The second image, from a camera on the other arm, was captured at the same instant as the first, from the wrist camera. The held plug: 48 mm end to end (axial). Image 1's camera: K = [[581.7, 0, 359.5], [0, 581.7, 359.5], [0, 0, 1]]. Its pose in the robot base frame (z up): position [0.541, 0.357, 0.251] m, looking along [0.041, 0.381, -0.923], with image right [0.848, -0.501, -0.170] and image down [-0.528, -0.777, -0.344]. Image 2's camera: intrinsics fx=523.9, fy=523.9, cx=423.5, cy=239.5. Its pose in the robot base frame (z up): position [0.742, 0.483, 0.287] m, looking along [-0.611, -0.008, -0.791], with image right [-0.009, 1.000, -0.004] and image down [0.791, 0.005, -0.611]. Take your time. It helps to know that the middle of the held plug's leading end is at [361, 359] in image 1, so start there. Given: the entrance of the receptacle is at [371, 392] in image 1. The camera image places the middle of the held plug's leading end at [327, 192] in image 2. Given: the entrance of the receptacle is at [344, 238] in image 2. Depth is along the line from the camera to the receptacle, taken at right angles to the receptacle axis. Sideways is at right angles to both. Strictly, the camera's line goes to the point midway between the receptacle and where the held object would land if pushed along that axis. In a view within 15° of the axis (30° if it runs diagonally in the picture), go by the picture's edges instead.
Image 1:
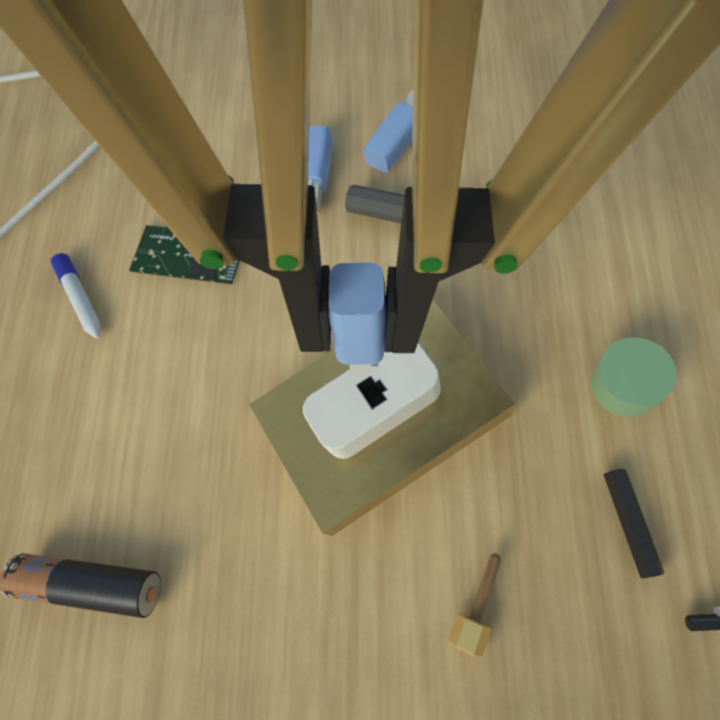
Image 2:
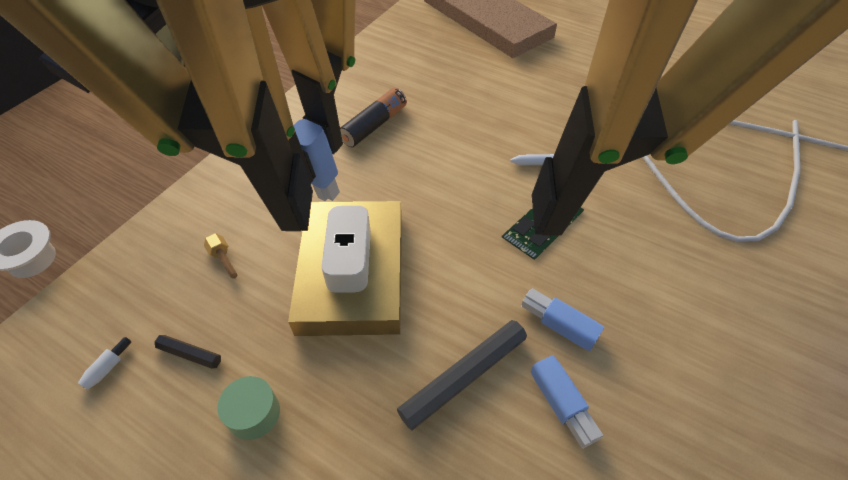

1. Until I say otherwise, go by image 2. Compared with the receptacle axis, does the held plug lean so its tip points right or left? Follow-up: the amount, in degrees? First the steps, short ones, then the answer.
Tip at [327, 192]
30 mm back along its center line: [314, 157]
If it were straight, that would be at [318, 151]
The difference has a component of 5.8 px left
At about 2.06 px/mm, that's 5.8 / 2.06 = 2.8 mm
Its upper end leans asin(2.8 / 30) = 5° that way, so its tip points right
So: 5 degrees right

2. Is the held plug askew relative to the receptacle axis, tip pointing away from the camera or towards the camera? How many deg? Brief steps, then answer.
Tip at [327, 192]
30 mm back along its center line: [314, 157]
If it were straight, that would be at [318, 151]
The difference has a component of 4.4 px towards the camera
At about 1.38 px/mm, that's 4.4 / 1.38 = 3.2 mm
Its upper end leans asin(3.2 / 30) = 6° that way, so its tip points away from the camera
So: 6 degrees away

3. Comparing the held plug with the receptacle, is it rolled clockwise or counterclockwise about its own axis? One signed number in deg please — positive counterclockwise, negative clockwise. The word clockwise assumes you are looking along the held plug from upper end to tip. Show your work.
Across its tip, its midline runs from [323, 198] to [332, 186]
Matched to the receptacle, that would run from [327, 199] to [328, 186]
So it's rolled about 32° clockwise
So: -32

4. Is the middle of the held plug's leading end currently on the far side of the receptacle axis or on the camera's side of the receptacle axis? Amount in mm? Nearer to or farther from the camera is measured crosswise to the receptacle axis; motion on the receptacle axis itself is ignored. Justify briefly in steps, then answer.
Image 2: tip at [327, 192], receptacle at [344, 238]
Image 1: tip at [361, 359], receptacle at [371, 392]
Let g be the gap along the axis, d the offset away from image 2's camera, and s the offset to the right in image 2
s ≈ -3.8 mm
In image 2 it looks 26.1 mm out along the axis: 0.63 g + 0.78 d + 0.01 s = 26.1
In image 1 it looks 2.0 mm across the axis (right is positive): -0.94 d - 0.34 s = 2.0
Solving: g = 42.4 mm, d = -0.8 mm
So: 0.8 mm to the camera's side
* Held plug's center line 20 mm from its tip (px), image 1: [359, 334]
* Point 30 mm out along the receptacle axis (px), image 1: [358, 366]
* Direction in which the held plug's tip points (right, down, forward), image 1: [0.03, 0.36, 0.93]
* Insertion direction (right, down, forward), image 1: [0.17, 0.34, 0.92]
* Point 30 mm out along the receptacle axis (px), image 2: [337, 205]
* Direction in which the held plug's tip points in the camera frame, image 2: [0.07, 0.50, 0.86]
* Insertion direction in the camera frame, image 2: [0.00, 0.61, 0.79]
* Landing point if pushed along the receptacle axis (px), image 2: [338, 240]
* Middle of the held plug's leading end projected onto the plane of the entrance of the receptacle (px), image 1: [379, 397]

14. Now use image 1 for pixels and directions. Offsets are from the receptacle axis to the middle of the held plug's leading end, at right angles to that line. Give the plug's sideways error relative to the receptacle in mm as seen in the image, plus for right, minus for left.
+2.0 mm

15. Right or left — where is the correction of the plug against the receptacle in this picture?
Left

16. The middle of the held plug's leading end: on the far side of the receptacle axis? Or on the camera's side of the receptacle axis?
Camera's side

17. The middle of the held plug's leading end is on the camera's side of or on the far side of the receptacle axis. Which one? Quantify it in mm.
3.3 mm to the camera's side
